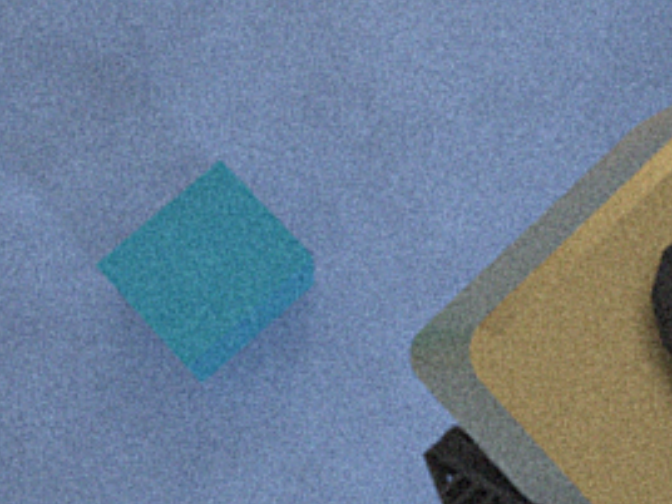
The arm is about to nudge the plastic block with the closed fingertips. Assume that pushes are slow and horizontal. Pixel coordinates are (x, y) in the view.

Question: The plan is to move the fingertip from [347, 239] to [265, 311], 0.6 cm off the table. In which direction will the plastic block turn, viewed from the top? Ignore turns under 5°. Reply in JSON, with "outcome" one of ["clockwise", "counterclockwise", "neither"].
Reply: {"outcome": "clockwise"}
